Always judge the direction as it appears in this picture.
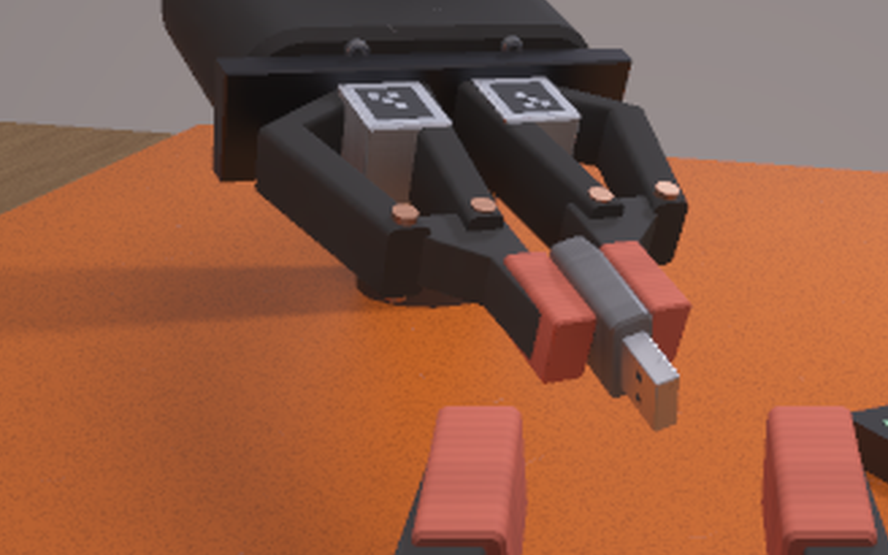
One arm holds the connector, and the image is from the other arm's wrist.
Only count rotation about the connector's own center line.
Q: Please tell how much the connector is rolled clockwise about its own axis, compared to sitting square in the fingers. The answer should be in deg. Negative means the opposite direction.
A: -15
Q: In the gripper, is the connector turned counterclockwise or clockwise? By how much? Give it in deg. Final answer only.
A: 15 deg counterclockwise
